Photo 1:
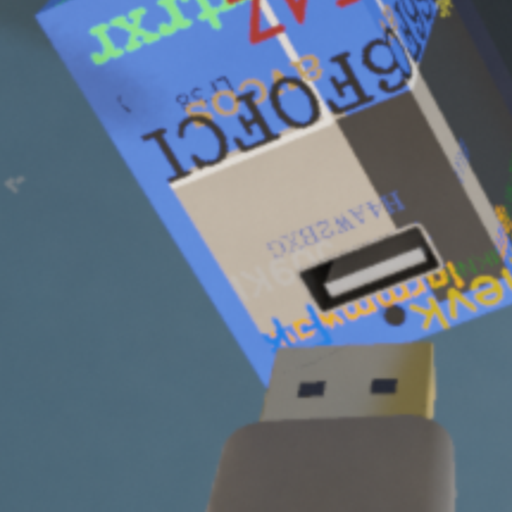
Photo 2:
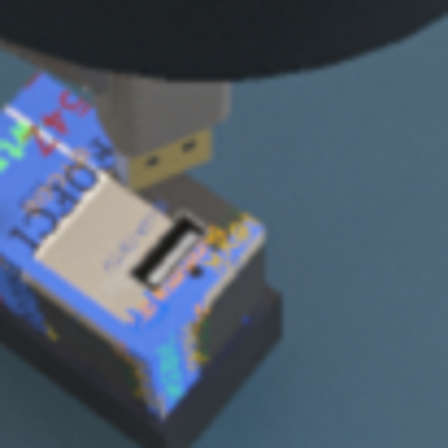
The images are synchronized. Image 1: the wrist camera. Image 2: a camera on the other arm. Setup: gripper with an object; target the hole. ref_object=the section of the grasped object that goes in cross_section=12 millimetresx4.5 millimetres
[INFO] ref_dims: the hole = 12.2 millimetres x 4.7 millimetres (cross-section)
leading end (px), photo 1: [356, 366]
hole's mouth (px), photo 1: [369, 269]
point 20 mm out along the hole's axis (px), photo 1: [326, 409]
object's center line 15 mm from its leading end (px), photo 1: [336, 499]
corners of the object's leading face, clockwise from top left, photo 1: [276, 345], [432, 339], [435, 387], [280, 394]
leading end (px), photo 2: [162, 163]
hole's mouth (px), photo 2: [168, 252]
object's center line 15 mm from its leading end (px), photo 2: [162, 98]
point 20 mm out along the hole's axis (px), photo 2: [157, 184]
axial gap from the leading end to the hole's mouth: 18.7 mm
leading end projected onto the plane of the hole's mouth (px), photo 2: [172, 228]
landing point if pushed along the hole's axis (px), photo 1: [393, 240]

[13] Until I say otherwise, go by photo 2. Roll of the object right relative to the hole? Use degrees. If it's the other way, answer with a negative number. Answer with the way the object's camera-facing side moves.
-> -24

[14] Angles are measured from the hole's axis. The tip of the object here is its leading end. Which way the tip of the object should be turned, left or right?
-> It should be turned to the right.

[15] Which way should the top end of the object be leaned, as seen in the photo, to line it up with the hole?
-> Left

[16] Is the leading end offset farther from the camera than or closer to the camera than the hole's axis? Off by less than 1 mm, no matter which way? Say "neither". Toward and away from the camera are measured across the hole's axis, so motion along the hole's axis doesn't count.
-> farther

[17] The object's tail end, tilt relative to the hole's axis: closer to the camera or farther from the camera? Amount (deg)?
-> farther, 1°

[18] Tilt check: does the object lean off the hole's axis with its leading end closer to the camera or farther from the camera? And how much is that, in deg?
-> closer, 1°

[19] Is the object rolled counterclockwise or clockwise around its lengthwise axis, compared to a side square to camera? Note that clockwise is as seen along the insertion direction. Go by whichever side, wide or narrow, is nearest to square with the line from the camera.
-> counterclockwise
